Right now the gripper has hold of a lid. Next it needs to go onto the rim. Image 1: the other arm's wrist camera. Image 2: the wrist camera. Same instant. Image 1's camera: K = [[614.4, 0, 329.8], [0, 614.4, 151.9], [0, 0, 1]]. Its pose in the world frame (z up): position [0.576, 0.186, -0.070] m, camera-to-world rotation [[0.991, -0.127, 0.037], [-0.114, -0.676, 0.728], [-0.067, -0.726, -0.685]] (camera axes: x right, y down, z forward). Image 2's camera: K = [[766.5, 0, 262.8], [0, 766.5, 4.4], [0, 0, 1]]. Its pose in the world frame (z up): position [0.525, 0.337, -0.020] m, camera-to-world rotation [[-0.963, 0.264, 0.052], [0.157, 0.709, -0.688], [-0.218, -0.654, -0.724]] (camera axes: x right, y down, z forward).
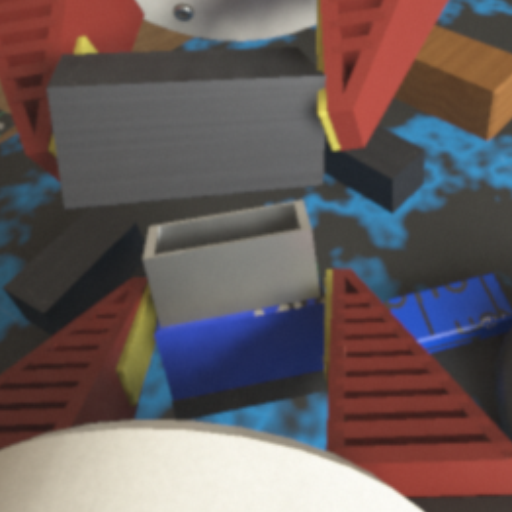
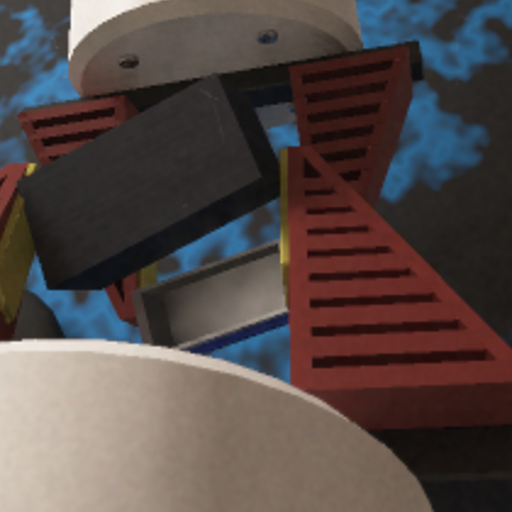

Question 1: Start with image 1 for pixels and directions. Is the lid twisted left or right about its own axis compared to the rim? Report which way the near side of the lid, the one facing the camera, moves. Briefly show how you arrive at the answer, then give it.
Across its leading end, its midline runs from [70, 182] to [308, 163]
Matched to the rim, that would run from [73, 177] to [310, 168]
So it's rolled about 6° right
Answer: Right
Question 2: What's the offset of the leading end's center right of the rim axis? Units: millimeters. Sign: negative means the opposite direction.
-3.8
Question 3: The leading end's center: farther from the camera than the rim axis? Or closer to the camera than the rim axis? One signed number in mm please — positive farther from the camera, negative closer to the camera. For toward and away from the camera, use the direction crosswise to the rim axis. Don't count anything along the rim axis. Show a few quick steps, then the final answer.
Leading end at [195, 172], rim at [228, 227]
Gap along the axis ≈ 21.3 mm
Pushed straight on, it lands at [217, 277]
Its miss has a component of 45.9 px closer to the camera
Scale that way ≈ 2.57 px/mm
Offset = 45.9 / 2.57 = 17.9 mm
Answer: -17.9
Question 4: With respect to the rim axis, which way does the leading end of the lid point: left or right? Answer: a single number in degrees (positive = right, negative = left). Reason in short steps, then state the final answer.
Leading end at [195, 172]
10 mm back along its center line: [192, 117]
If it were straight, that would be at [184, 117]
The difference has a component of 8.5 px right
At about 6.26 px/mm, that's 8.5 / 6.26 = 1.4 mm
Its rear end leans asin(1.4 / 10) = 8° that way, so its leading end points left
Answer: -8
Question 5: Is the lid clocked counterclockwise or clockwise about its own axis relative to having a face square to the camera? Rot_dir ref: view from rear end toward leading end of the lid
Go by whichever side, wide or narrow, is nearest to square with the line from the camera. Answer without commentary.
Counterclockwise
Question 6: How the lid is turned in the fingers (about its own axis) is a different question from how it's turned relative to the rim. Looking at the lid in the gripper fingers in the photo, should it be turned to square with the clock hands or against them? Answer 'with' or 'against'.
with
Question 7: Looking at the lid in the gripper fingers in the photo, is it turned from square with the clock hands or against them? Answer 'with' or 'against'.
against
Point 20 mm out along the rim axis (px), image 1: [211, 140]
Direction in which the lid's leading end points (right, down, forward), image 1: [-0.04, 0.92, 0.39]
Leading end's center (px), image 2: [177, 192]
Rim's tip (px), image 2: [217, 297]
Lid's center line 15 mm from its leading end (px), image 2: [142, 182]
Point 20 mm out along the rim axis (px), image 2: [194, 296]
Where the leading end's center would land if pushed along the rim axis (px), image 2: [202, 206]
